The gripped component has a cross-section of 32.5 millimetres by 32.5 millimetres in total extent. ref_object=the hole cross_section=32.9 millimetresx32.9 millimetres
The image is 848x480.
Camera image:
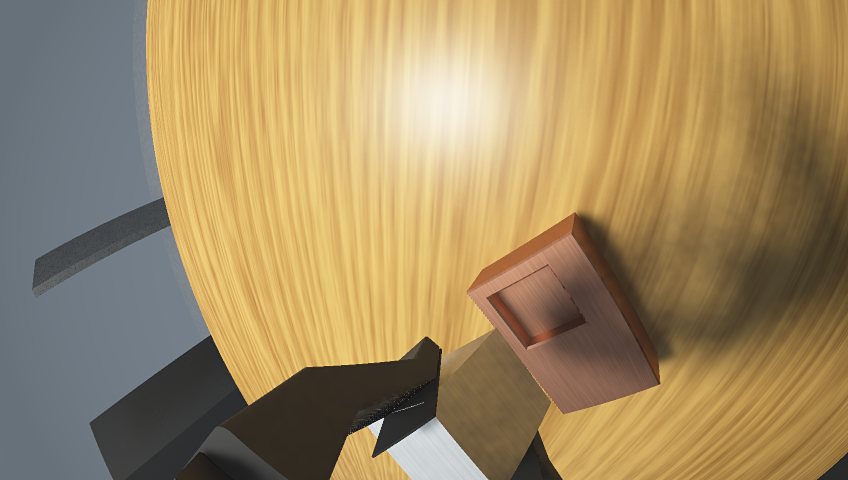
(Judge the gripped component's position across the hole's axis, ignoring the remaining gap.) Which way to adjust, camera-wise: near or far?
Near.

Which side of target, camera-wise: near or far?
Far.

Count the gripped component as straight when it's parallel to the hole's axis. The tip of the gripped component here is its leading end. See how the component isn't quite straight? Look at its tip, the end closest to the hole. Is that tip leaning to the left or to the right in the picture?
Right

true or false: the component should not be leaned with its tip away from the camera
true

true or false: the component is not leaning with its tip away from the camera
false

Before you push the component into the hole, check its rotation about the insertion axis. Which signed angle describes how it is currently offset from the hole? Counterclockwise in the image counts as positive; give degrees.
+6°

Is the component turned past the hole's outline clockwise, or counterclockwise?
counterclockwise

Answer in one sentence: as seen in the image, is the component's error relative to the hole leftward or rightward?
Its error is leftward.
